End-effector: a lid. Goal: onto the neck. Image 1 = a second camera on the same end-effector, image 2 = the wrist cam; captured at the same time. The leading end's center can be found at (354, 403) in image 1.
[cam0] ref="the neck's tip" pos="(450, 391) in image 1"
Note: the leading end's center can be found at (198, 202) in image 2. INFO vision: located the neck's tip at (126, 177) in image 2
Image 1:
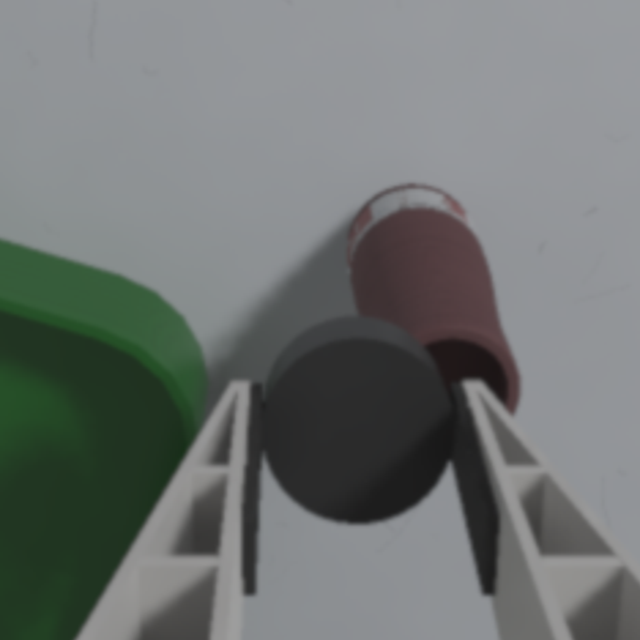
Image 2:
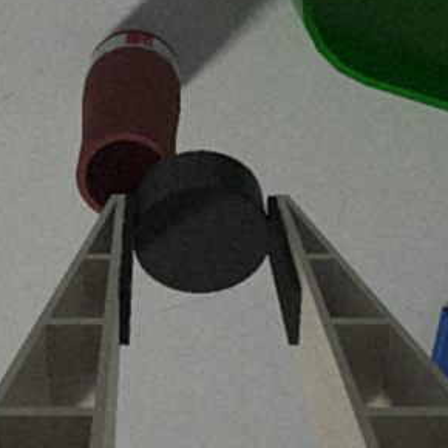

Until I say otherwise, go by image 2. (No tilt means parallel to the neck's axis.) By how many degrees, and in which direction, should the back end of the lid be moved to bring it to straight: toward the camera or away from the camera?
10°, toward the camera
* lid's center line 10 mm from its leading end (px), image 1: (357, 424)
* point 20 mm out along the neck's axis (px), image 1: (466, 451)
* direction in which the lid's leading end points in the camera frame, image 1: [0.00, -0.15, 0.99]
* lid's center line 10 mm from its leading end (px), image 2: (200, 231)
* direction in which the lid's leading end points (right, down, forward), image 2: [0.00, -0.49, 0.87]
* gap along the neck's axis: 8 mm
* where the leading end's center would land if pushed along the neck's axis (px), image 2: (196, 185)
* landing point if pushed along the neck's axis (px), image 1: (351, 381)
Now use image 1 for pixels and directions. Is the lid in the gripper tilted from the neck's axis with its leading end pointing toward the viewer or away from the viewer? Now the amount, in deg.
9 degrees away
